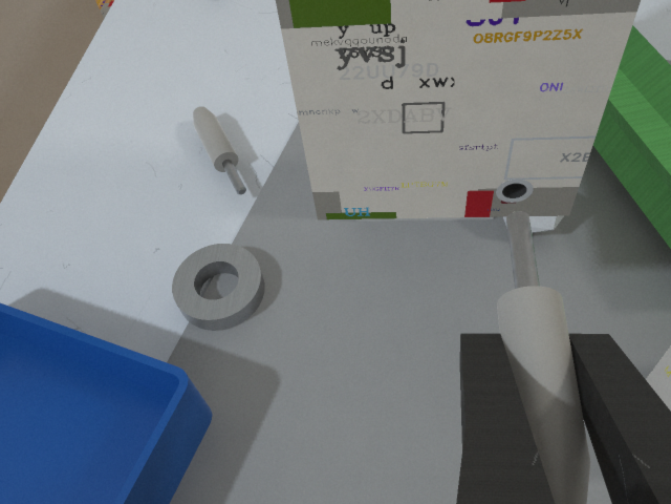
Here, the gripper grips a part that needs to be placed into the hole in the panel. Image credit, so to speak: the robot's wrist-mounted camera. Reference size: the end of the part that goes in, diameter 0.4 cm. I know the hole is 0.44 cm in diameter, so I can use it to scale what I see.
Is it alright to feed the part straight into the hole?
Yes. It's lined up and straight, so guide it straight in.

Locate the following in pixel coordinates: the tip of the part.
[517, 215]

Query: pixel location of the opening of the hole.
[514, 190]

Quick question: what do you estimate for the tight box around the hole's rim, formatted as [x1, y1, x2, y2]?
[502, 183, 526, 198]

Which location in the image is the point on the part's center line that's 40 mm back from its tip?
[547, 435]

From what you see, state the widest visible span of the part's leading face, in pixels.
16 px

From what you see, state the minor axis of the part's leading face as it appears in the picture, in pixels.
9 px

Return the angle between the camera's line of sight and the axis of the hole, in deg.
51 degrees

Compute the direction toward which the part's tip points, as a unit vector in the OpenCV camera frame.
[0.05, -0.82, 0.57]

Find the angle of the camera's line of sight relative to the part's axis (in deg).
53 degrees

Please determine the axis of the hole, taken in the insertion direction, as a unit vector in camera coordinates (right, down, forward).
[0.05, -0.82, 0.56]

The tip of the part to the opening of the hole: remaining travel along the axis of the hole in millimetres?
5.8 mm

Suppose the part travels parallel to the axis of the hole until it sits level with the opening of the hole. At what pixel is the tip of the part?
[514, 190]

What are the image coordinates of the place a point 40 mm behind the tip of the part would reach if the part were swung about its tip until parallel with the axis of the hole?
[547, 435]
